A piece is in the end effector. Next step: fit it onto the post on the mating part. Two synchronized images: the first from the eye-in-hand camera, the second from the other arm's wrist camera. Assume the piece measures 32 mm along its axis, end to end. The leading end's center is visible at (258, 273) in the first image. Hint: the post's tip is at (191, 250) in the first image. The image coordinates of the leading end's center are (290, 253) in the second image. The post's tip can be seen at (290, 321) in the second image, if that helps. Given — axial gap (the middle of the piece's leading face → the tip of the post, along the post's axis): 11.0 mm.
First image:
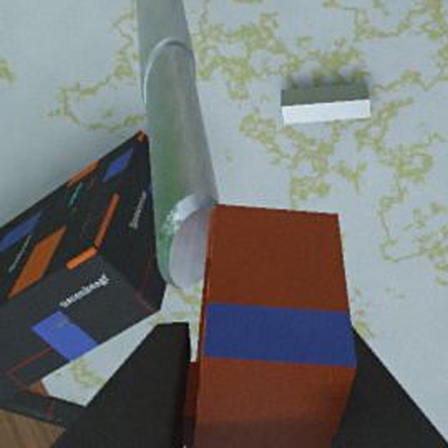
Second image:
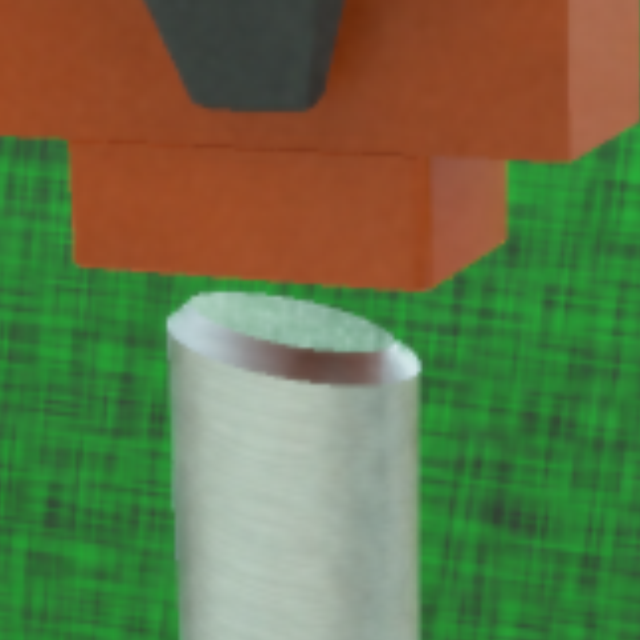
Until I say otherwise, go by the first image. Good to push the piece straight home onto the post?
Not yet. Swing the piece's rear end 11° right and 3° to the near side, pivoting on its leading end. Twist it 6° clockwise, as seen from its rear end. Shift the piece 10.6 mm left and 2.3 mm to the far side. Then slide it straight on.

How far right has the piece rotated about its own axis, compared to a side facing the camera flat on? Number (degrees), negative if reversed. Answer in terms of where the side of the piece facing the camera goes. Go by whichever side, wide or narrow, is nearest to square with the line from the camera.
6

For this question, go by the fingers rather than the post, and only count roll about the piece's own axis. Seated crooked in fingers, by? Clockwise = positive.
+6°

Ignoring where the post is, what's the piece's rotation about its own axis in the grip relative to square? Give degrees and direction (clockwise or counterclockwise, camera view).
6° clockwise

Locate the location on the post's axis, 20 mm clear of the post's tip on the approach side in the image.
(203, 342)

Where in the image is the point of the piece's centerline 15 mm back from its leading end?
(257, 355)

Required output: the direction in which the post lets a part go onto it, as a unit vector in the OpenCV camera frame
[-0.19, -0.45, 0.87]

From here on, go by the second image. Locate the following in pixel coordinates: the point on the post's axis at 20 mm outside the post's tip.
(285, 92)

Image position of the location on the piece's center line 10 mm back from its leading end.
(286, 124)

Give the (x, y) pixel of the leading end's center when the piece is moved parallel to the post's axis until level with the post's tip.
(293, 382)

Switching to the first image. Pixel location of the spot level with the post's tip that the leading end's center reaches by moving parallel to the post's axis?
(247, 228)

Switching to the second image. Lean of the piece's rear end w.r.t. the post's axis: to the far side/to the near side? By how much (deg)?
12° to the far side

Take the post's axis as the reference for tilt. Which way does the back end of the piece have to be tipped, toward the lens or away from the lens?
Toward the lens
